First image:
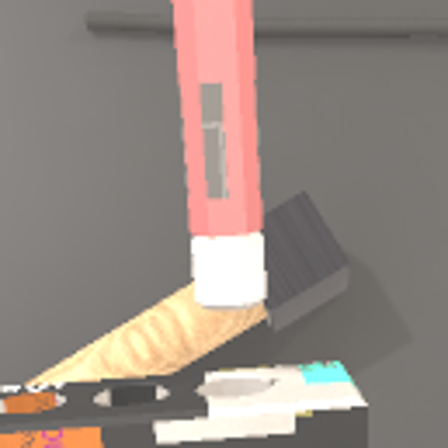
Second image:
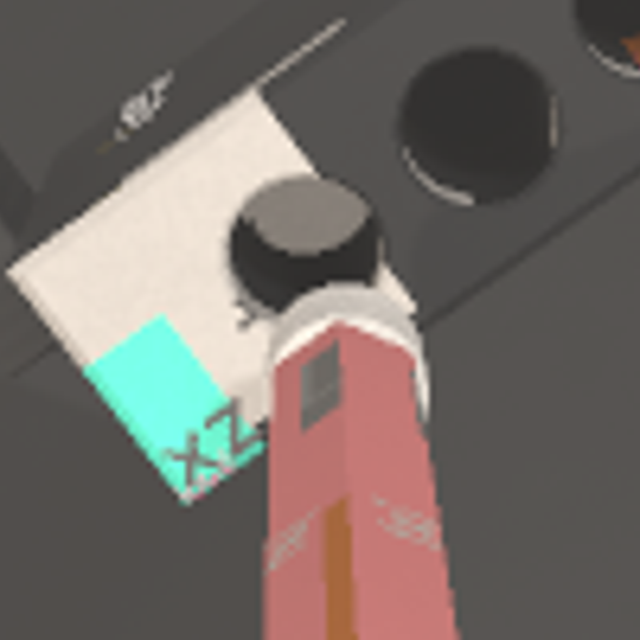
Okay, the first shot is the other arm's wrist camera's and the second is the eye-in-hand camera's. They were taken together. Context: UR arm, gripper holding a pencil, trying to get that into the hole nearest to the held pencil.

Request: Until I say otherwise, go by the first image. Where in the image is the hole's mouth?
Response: (233,385)

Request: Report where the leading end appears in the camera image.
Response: (231,304)

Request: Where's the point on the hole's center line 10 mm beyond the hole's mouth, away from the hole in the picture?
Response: (229,320)

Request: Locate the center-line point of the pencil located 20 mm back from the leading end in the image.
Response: (222,167)

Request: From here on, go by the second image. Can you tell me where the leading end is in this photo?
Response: (344,357)

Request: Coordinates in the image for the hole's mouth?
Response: (305,255)

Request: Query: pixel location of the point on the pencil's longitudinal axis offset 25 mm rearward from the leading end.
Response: (351,460)

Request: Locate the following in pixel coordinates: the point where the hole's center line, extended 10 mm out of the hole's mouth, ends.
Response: (305,287)

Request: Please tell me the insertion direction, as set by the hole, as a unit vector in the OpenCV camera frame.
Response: [-0.04, -0.12, 0.99]

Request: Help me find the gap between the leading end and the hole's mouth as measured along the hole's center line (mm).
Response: 11

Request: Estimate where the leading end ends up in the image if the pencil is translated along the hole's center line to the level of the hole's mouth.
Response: (342,318)

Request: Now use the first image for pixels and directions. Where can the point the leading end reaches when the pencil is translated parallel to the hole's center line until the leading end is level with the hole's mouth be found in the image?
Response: (235,375)

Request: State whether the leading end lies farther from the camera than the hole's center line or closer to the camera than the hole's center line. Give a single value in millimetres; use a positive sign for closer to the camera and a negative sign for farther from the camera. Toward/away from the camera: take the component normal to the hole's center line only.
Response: -5

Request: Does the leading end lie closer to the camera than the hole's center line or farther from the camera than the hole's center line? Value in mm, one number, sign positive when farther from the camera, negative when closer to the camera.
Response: 5

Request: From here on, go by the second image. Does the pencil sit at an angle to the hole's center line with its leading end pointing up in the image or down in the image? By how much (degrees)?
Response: 0 degrees
